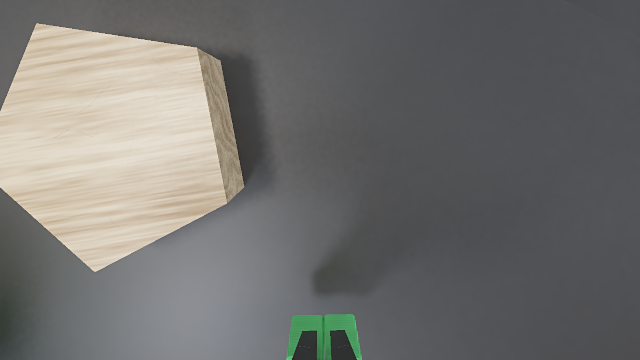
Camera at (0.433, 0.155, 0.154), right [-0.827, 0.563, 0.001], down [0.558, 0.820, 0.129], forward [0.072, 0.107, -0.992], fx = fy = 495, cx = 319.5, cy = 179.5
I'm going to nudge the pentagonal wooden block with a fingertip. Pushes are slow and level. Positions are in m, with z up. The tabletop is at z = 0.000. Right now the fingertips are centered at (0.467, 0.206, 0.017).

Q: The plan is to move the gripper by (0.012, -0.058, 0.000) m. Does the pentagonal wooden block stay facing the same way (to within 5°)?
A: Yes

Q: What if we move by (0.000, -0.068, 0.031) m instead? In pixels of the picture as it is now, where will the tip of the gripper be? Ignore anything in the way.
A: (144, 136)

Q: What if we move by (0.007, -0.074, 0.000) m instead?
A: (150, 128)
